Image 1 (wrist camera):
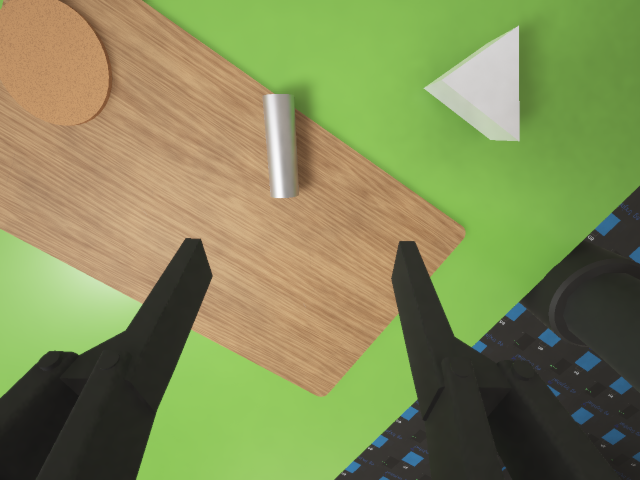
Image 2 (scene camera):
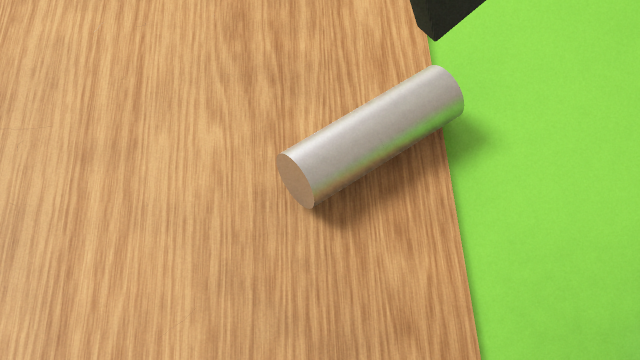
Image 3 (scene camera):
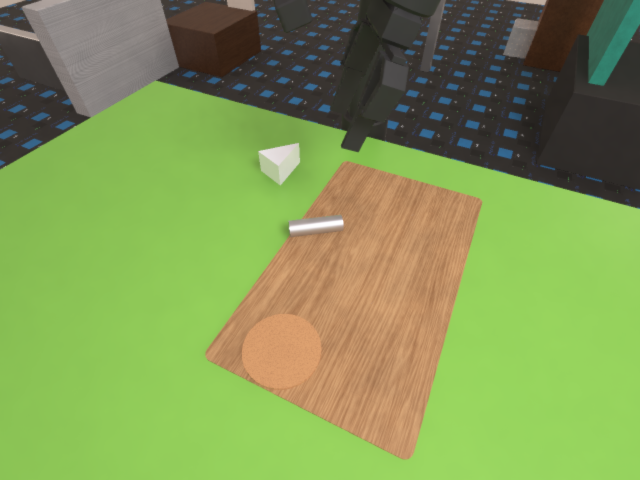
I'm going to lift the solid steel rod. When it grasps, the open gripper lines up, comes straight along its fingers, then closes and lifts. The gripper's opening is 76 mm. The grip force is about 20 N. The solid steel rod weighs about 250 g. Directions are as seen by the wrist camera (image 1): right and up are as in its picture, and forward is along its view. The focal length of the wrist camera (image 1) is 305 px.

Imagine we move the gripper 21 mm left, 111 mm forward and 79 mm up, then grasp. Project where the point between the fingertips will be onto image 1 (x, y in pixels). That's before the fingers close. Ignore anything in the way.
[281, 148]

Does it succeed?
Yes.

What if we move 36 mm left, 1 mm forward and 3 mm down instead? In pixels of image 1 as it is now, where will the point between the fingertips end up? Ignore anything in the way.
[211, 266]

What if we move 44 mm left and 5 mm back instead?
[187, 260]

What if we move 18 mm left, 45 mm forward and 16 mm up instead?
[273, 225]

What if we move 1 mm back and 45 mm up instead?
[300, 147]
